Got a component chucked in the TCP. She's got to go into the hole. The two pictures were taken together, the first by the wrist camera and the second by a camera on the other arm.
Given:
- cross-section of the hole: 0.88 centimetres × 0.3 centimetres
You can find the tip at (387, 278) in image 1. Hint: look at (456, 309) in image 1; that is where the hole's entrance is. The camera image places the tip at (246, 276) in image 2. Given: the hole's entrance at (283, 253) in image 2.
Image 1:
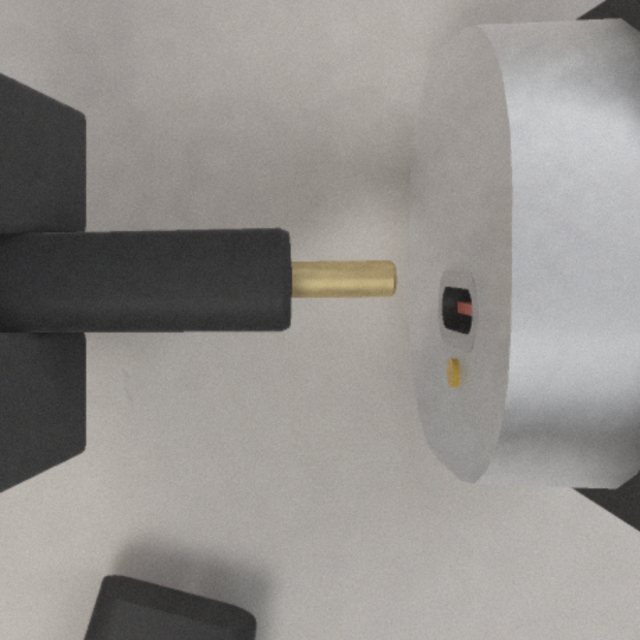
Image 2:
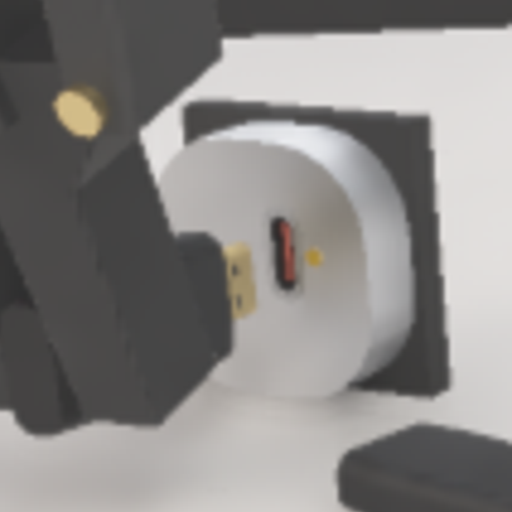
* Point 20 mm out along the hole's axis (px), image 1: (159, 308)
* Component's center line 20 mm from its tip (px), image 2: (127, 329)
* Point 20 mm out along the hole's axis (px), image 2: (165, 303)
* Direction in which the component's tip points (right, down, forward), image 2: [0.45, -0.25, 0.85]
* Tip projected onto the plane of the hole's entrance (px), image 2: (270, 266)
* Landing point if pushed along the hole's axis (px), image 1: (451, 278)
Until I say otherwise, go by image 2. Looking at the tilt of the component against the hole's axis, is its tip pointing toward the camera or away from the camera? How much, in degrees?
Away, 0.5°
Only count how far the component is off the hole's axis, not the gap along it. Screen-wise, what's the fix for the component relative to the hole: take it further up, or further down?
Take it further up on the screen.
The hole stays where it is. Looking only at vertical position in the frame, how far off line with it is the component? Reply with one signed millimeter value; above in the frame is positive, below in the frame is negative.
-0.7 mm
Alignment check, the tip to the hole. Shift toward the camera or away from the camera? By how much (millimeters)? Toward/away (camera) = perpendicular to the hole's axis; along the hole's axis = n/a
Toward, 2.6 mm
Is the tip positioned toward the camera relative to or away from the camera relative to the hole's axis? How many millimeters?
Away, 2.6 mm
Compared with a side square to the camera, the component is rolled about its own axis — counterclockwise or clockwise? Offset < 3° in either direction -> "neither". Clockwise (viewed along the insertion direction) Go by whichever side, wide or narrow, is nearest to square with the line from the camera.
Clockwise
